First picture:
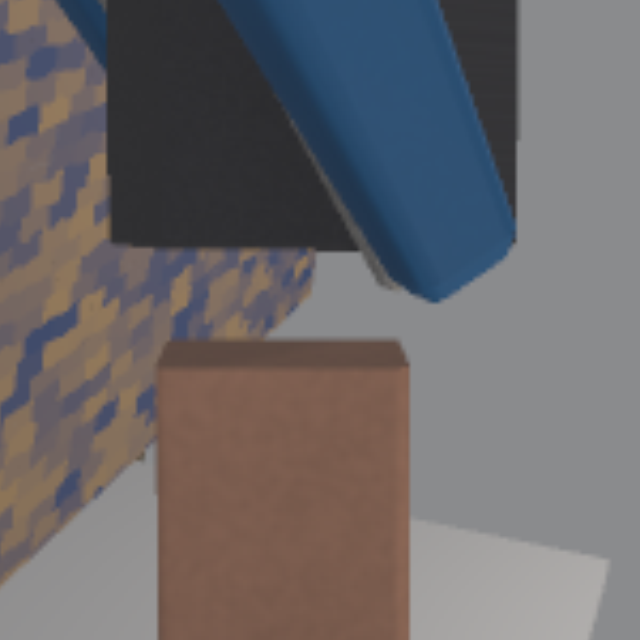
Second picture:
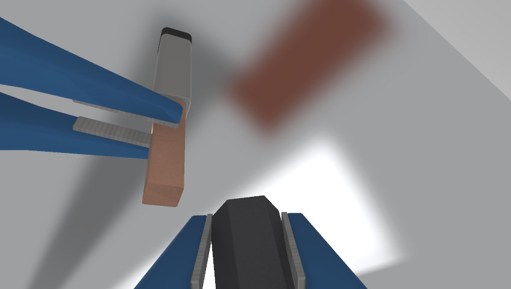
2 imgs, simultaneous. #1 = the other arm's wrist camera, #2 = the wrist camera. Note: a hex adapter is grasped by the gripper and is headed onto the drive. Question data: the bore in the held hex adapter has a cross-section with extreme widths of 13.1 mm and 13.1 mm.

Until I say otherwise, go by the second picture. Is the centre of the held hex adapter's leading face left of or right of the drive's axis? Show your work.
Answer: Leading end at [244, 214], drive at [162, 195]
Gap along the axis ≈ 3.2 mm
Pushed straight on, it lands at [243, 207]
Its miss has a component of 80.3 px right
Scale that way ≈ 2.68 px/mm
Offset = 80.3 / 2.68 = 30.0 mm
Answer: Right
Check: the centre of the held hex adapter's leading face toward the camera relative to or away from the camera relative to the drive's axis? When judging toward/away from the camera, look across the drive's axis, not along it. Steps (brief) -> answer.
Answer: The second picture: leading end at [244, 214], drive at [162, 195]
The first picture: leading end at [308, 245], drive at [282, 353]
Let g be the gap along the axis, d the offset away from the second picture's camera, and s the offset to the right in the second picture
s ≈ 30.0 mm
In the second picture it looks 6.1 mm out along the axis: 0.81 g + 0.57 d - 0.09 s = 6.1
In the first picture it looks 1.8 mm across the axis (right is positive): 0.96 d - 0.28 s = 1.8
Solving: g = 3.4 mm, d = 10.6 mm
Answer: Away
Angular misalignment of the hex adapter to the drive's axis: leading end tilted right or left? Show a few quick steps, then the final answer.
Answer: Leading end at [244, 214]
20 mm back along its center line: [253, 264]
If it were straight, that would be at [251, 263]
The difference has a component of 2.6 px right
At about 2.86 px/mm, that's 2.6 / 2.86 = 0.9 mm
Its tail end leans asin(0.9 / 20) = 3° that way, so its leading end points left
Answer: Left
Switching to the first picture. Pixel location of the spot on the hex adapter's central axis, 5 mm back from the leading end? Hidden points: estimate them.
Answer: [308, 169]
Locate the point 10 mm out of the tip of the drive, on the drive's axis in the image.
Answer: [281, 160]
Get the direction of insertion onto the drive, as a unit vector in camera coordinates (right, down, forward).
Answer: [0.00, 0.99, 0.15]
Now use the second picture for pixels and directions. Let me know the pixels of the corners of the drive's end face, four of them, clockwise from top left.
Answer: [146, 182], [184, 187], [176, 207], [141, 203]
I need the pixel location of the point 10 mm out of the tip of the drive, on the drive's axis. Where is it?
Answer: [160, 220]
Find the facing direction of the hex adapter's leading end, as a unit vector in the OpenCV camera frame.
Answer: [-0.18, -0.72, 0.67]
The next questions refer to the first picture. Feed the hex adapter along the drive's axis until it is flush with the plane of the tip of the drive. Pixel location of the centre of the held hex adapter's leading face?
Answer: [309, 294]
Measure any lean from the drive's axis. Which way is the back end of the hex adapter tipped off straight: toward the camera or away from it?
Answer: The back end is tipped away from the camera.
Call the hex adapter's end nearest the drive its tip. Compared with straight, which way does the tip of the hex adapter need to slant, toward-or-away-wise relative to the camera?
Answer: Away from the camera
